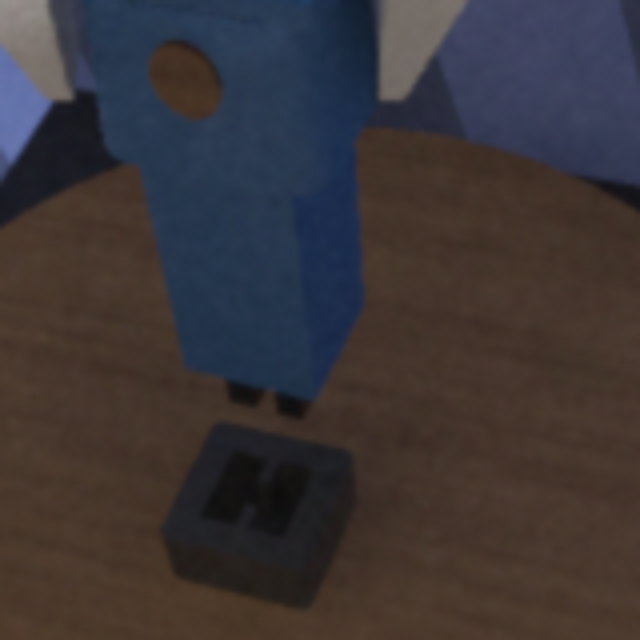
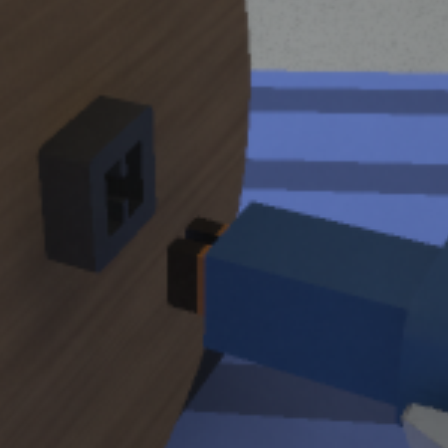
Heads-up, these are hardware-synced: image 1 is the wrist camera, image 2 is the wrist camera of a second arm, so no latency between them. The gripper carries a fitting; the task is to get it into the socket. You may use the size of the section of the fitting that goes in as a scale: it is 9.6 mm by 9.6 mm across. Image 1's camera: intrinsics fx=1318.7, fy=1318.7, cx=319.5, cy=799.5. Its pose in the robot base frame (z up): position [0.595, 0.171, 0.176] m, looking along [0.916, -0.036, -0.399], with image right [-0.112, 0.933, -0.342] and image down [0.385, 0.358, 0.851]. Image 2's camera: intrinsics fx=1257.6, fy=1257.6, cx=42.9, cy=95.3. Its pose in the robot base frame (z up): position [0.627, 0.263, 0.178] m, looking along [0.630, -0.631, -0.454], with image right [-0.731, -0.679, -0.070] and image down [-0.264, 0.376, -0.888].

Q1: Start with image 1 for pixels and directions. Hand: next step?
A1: Shift the fitting 5.0 mm left and 8.1 mm toward the camera. Then push it straight in.
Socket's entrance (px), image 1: (257, 492)
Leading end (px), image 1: (281, 383)
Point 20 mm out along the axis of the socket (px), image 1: (236, 372)
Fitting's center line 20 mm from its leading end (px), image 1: (262, 246)
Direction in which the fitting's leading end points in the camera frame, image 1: [0.08, 0.45, 0.89]
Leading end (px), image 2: (181, 260)
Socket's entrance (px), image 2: (124, 188)
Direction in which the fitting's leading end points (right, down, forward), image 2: [-0.85, -0.18, 0.49]
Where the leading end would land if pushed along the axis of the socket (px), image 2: (125, 245)
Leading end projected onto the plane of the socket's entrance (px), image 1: (289, 436)

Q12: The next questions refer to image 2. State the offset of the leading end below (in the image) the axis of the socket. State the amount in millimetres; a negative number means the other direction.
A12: +8.0

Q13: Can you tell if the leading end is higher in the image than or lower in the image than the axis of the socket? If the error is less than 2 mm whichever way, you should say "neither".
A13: Lower
